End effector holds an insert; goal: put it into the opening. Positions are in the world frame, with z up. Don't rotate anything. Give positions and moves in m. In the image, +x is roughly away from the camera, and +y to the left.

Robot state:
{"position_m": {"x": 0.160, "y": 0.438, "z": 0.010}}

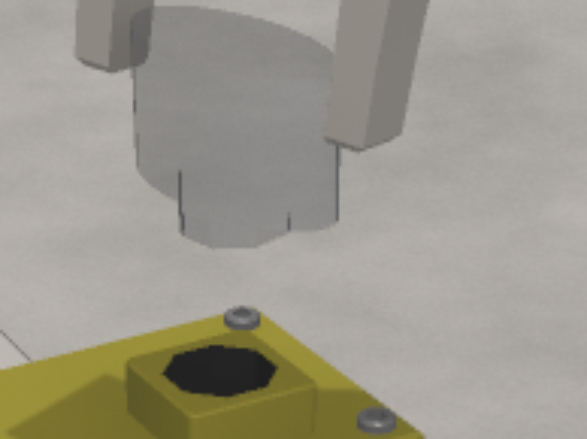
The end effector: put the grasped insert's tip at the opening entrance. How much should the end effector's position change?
{"x": -0.005, "y": 0.003, "z": -0.022}
